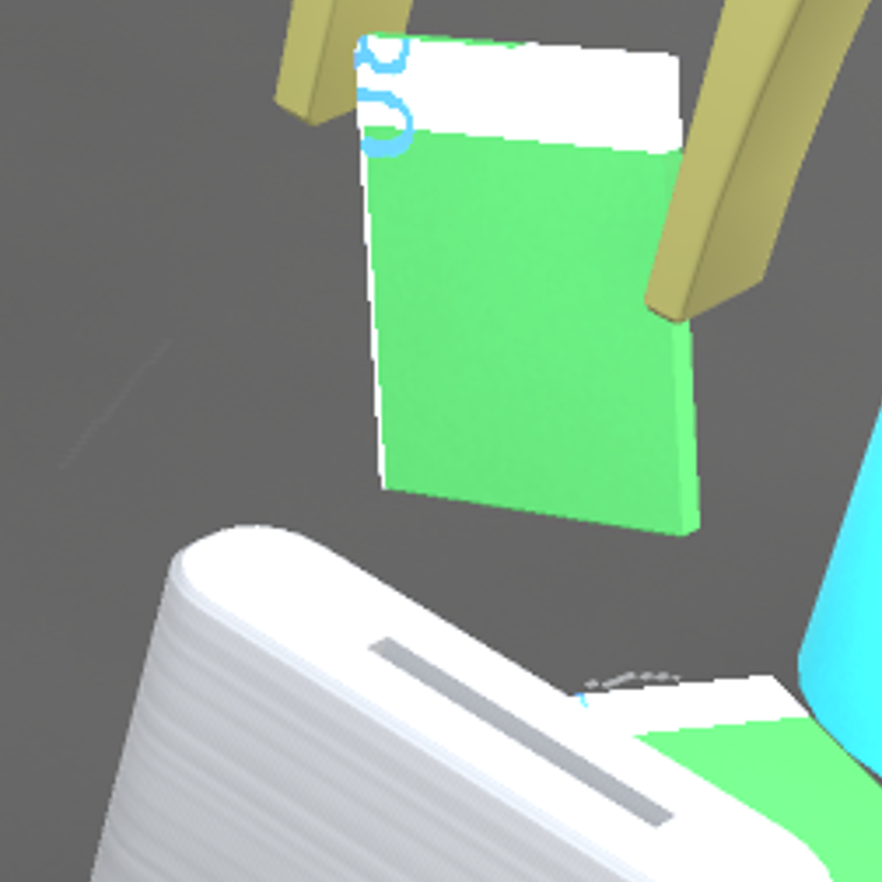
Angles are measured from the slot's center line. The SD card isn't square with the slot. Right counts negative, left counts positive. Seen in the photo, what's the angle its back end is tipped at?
18°
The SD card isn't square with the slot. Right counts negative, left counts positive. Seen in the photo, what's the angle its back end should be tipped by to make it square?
-18°
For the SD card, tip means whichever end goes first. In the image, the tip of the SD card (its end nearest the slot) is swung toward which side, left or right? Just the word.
right
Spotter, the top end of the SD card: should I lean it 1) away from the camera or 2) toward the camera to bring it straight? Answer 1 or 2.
2
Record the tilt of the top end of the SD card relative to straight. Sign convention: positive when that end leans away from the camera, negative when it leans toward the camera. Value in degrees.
11°
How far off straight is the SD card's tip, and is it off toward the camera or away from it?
11°, toward the camera
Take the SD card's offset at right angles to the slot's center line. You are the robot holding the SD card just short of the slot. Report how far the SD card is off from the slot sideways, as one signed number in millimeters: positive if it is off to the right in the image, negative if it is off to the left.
-2.9 mm
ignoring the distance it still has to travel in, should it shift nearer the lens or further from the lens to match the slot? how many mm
nearer the lens, 2.1 mm
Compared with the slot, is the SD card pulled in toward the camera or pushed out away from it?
Pushed out
